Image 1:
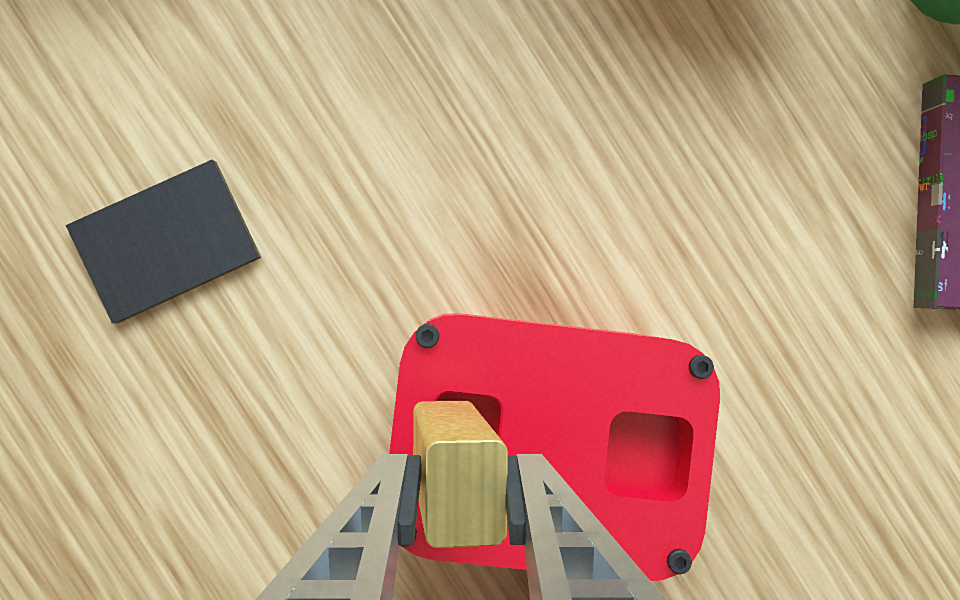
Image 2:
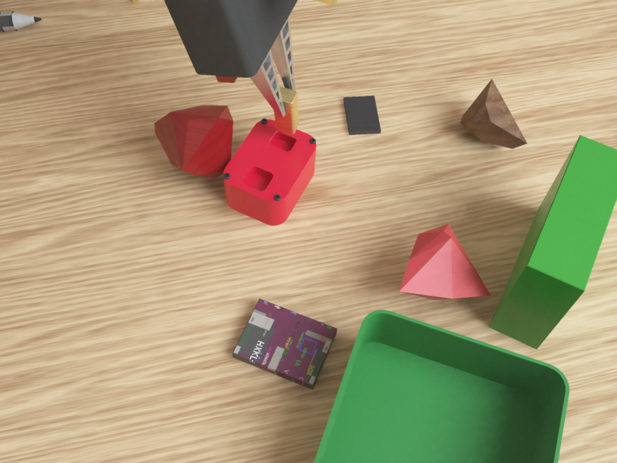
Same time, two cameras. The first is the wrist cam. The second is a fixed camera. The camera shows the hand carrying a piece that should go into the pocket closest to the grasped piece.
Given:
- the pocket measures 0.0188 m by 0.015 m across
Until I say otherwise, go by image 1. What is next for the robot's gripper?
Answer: Tilt the piece's rear end 5.1 degrees left, pivoting on its tip. Twist it 6.3 degrees clockwise, as seen from its rear end. Move the piece 4.8 mm right and 1.9 mm down in the image. Then guide it straight in.
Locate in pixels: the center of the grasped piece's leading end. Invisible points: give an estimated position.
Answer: (443, 440)
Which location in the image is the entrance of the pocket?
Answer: (465, 436)
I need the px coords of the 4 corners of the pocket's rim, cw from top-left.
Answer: (436, 391), (502, 398), (493, 481), (427, 474)
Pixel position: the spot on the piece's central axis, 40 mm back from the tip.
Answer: (466, 493)
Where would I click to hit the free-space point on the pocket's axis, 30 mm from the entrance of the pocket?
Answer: (469, 465)
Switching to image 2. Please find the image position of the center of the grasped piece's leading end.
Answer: (287, 126)
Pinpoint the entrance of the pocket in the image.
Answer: (282, 141)
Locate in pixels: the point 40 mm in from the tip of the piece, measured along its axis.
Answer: (284, 94)
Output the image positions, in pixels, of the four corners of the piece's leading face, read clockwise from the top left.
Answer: (280, 117), (299, 122), (293, 135), (274, 129)
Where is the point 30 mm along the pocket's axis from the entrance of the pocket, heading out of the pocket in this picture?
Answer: (282, 117)
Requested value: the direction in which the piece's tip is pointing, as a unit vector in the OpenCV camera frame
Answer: [0.02, 0.45, 0.89]
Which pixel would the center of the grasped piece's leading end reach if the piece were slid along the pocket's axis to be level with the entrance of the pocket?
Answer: (287, 137)
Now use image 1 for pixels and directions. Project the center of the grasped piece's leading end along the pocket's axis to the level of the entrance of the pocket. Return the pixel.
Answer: (443, 428)
